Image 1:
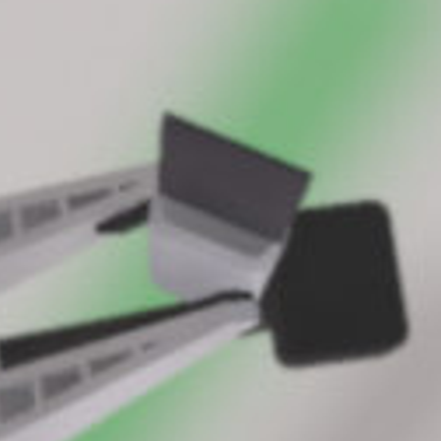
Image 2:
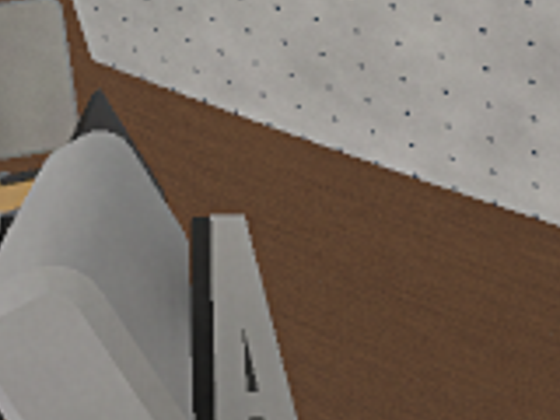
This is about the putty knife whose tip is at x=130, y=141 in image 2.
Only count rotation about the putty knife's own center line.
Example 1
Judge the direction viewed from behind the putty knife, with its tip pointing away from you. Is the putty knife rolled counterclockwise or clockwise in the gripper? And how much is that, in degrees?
31° counterclockwise
